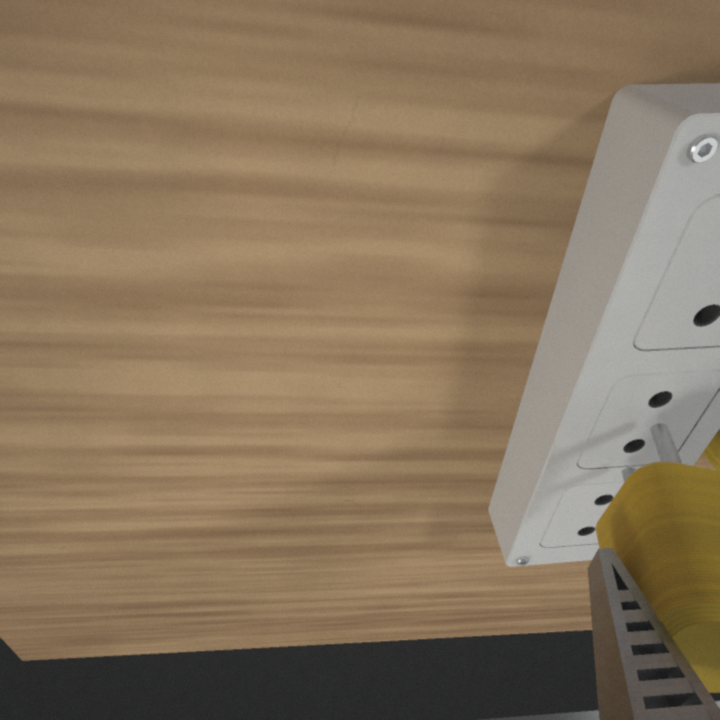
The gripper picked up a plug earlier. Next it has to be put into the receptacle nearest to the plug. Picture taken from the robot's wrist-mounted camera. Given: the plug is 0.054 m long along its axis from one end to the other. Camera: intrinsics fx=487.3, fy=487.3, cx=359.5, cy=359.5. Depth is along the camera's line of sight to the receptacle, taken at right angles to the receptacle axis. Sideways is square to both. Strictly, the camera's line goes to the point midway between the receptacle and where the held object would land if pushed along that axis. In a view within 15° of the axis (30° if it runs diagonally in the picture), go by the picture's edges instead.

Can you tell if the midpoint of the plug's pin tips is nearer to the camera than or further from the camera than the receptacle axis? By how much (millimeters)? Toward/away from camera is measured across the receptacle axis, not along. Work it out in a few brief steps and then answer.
Tip at [643, 450], receptacle at [646, 423]
Gap along the axis ≈ 3.9 mm
Pushed straight in, it lands at [636, 439]
Its miss has a component of 9.7 px further from the camera
Scale that way ≈ 2.04 px/mm
Offset = 9.7 / 2.04 = 4.8 mm
Answer: further, 4.8 mm
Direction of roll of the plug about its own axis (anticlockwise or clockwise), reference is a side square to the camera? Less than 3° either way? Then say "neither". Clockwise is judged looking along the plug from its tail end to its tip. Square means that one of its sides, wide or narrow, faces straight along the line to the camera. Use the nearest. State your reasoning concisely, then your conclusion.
Across its tip, its midline runs from [635, 448] to [651, 451]
Square to the camera, that would run from [635, 451] to [651, 448]
So it's rolled about 33° clockwise
Answer: clockwise
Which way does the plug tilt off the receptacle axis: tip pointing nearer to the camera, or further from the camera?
further
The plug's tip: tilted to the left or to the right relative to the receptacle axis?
right
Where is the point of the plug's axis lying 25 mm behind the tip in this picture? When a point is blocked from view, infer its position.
[669, 529]
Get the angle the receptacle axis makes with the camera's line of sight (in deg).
58°
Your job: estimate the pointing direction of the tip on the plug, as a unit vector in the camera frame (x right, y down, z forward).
[0.19, -0.63, 0.75]
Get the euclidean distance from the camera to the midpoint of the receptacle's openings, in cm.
15.8 cm
